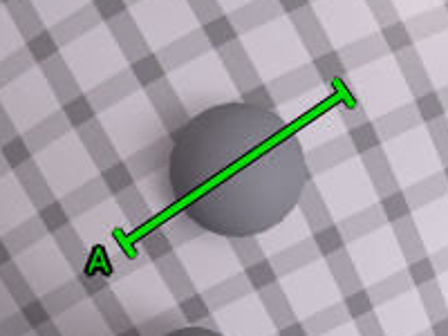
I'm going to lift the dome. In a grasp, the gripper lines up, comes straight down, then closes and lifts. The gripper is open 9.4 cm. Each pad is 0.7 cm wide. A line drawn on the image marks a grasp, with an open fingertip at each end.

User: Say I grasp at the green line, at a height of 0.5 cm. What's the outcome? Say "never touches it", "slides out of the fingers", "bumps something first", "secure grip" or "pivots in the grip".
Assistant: secure grip
